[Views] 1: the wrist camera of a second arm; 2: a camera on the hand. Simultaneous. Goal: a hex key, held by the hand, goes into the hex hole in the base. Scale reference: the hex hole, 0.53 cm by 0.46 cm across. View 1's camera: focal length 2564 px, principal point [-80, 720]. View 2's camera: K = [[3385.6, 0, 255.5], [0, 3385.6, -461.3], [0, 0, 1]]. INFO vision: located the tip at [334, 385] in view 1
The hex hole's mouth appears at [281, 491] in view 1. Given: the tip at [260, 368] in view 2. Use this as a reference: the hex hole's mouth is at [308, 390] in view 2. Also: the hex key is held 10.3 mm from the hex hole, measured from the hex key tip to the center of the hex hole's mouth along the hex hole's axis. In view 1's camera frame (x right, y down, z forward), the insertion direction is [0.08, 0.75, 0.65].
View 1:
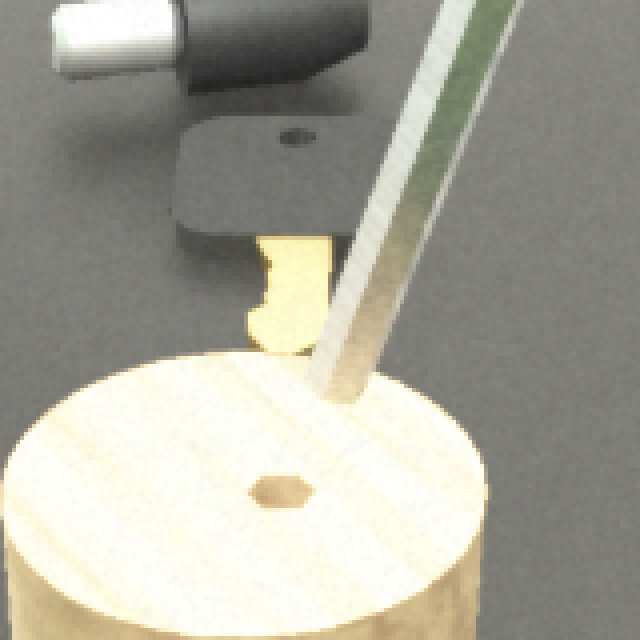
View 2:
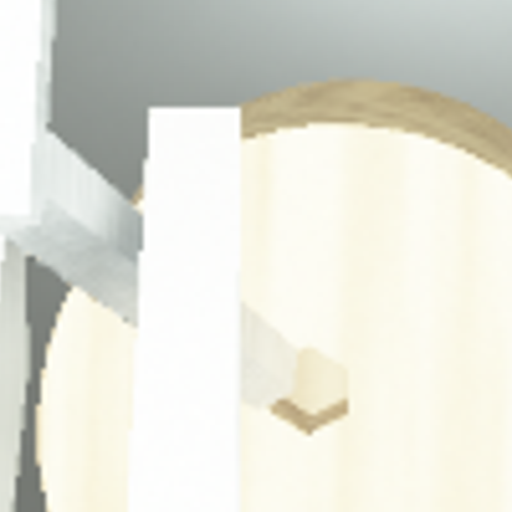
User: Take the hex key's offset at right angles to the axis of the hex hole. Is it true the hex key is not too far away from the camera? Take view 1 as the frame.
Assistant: Yes
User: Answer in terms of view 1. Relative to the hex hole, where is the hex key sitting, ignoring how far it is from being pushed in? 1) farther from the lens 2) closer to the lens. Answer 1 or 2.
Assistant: 2
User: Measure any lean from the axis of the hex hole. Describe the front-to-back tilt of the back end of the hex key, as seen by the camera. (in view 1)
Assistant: Leaning toward the camera
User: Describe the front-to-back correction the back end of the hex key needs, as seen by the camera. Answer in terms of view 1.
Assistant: Leaning away from the camera
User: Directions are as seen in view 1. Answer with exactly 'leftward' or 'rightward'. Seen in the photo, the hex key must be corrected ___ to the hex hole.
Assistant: leftward
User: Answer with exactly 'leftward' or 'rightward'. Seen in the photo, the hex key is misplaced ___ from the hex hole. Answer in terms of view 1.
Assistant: rightward
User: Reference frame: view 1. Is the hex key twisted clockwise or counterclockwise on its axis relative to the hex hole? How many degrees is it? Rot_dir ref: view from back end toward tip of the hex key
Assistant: counterclockwise, 1°
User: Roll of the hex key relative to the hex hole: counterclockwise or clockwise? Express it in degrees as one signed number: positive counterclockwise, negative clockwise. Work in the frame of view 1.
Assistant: 1
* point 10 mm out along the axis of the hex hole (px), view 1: [282, 379]
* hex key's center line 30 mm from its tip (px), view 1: [464, 50]
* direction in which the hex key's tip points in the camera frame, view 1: [-0.14, 0.59, 0.80]
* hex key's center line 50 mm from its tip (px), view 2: [83, 231]
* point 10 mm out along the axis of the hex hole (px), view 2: [299, 426]
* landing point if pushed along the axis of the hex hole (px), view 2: [271, 334]
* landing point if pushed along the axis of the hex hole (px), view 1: [331, 502]
